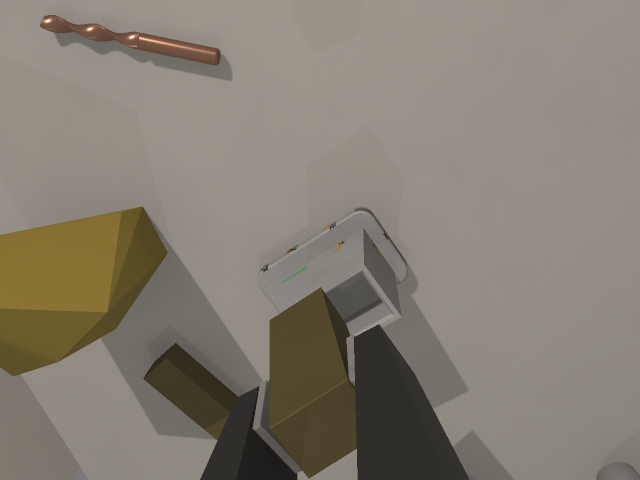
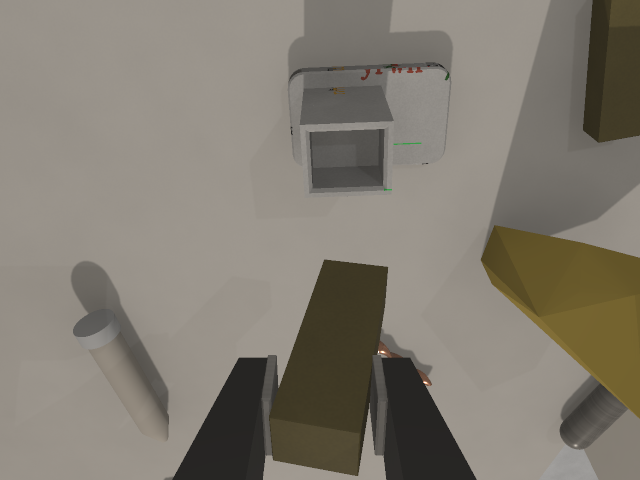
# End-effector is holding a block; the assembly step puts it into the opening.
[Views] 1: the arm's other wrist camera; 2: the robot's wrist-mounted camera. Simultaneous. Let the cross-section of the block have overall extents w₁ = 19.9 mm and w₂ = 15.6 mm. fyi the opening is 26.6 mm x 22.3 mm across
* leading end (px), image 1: (308, 321)
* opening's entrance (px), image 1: (349, 310)
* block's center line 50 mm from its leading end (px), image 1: (323, 404)
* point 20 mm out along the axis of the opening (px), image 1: (349, 335)
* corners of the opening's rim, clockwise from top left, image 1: (308, 305), (361, 274), (391, 315), (338, 344)
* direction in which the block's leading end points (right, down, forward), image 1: [-0.10, -0.23, 0.97]
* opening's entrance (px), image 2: (347, 161)
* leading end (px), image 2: (355, 282)
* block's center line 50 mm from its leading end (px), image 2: (323, 410)
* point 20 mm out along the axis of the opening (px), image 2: (350, 185)
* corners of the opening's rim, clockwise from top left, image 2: (309, 133), (384, 130), (383, 187), (312, 190)
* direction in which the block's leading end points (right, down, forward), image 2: [0.20, -0.53, 0.82]
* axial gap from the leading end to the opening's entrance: 42.9 mm
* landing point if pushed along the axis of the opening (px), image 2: (349, 215)
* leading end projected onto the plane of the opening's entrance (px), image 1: (318, 268)

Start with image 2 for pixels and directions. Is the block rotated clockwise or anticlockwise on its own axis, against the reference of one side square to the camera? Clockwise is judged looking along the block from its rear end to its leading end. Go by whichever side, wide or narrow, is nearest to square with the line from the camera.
anticlockwise

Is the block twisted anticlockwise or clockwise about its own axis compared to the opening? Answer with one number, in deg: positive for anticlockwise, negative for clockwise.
-2.3

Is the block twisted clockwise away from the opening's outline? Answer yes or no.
Yes

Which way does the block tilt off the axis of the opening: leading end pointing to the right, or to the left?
right

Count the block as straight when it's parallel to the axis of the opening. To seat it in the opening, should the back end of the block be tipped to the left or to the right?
right

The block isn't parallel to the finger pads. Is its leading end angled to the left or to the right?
right

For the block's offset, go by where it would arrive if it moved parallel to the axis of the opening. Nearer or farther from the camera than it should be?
farther

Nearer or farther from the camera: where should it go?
nearer

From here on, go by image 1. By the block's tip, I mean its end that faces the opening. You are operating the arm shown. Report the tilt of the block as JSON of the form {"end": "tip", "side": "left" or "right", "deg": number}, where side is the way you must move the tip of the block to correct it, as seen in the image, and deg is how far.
{"end": "tip", "side": "right", "deg": 8.8}

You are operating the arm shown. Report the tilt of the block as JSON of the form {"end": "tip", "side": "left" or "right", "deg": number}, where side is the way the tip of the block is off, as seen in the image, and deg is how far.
{"end": "tip", "side": "left", "deg": 8.8}
